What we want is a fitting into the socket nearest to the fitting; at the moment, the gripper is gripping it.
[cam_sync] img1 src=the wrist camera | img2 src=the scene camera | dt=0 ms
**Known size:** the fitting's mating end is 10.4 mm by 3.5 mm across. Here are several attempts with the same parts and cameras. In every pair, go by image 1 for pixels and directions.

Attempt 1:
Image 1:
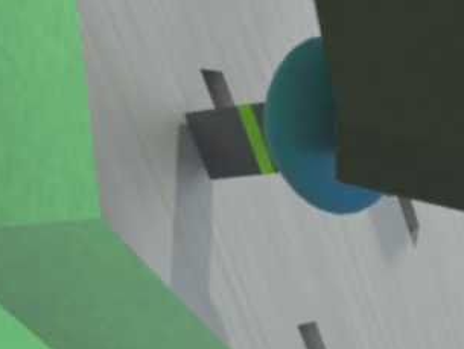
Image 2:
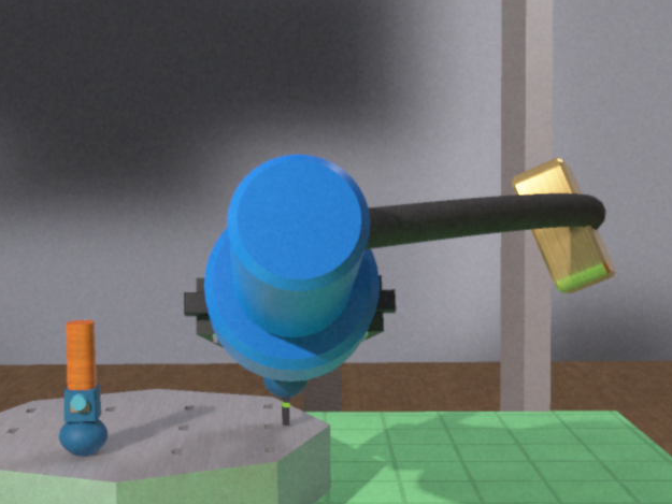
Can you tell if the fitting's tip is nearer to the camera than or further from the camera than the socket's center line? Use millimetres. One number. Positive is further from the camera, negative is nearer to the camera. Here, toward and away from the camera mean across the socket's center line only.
-7
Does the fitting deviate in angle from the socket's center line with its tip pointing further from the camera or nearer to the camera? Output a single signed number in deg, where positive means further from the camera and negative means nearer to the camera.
0
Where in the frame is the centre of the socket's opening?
(222,101)
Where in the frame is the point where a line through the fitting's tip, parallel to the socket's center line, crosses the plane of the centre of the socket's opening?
(198,141)

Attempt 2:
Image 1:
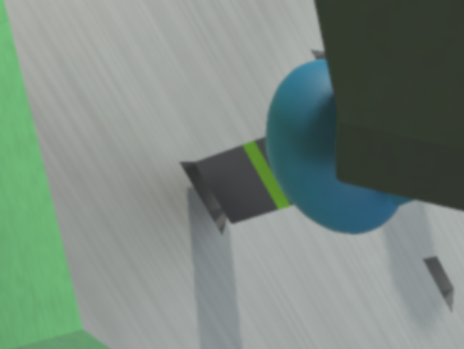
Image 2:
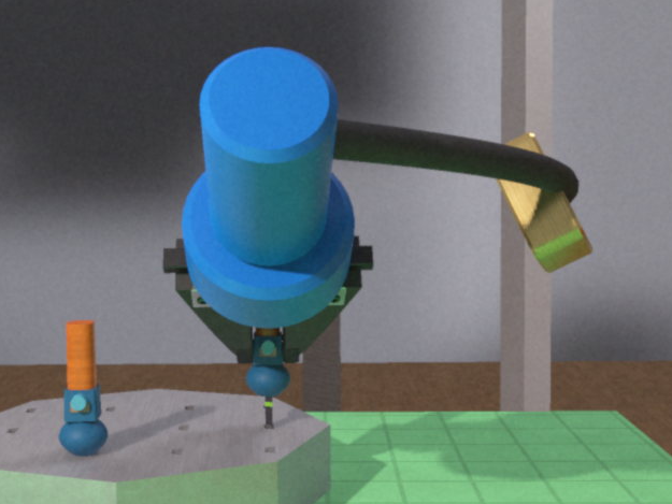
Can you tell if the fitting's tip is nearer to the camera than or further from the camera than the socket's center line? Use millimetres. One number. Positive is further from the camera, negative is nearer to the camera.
0
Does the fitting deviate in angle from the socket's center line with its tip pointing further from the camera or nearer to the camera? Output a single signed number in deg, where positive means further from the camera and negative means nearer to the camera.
0
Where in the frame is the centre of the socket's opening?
(209,190)
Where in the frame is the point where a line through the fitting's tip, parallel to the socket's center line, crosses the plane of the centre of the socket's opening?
(209,190)

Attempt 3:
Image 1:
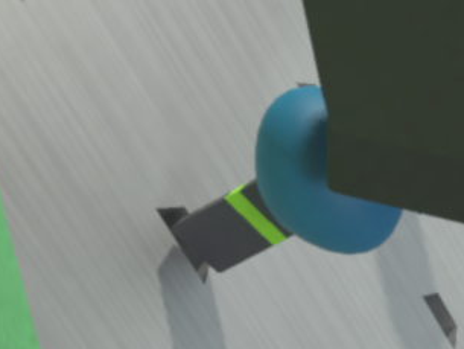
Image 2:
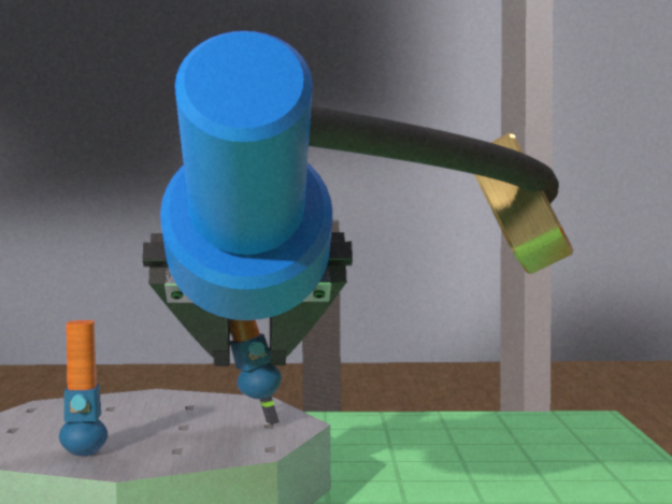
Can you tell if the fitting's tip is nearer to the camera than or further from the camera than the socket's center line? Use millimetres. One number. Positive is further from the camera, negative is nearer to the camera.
-1
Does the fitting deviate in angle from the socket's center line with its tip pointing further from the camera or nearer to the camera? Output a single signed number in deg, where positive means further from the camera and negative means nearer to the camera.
-14
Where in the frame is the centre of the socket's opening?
(189,238)
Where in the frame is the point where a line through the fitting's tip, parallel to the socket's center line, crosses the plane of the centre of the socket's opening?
(184,246)

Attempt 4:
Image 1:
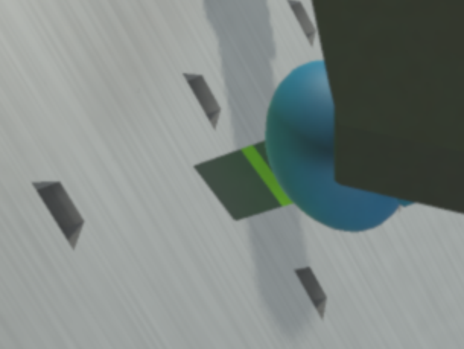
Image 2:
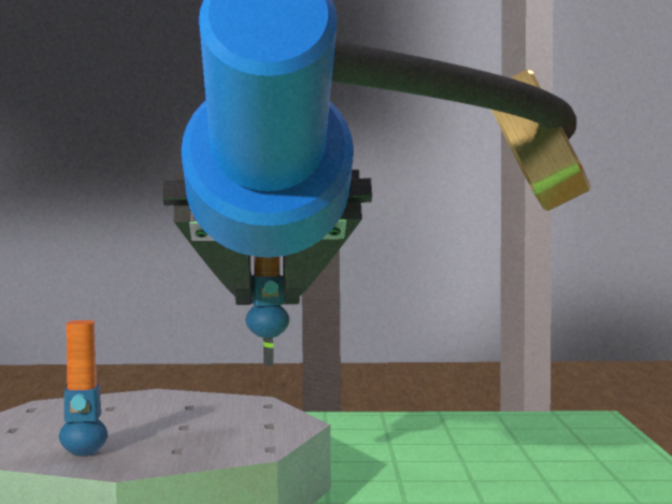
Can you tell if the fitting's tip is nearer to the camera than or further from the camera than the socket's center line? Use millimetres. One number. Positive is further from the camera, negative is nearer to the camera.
1
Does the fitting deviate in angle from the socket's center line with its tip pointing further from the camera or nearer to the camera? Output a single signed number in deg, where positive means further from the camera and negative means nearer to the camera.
0
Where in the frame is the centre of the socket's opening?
(62,209)
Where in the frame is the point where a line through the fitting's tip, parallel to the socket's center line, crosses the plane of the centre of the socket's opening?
(77,233)
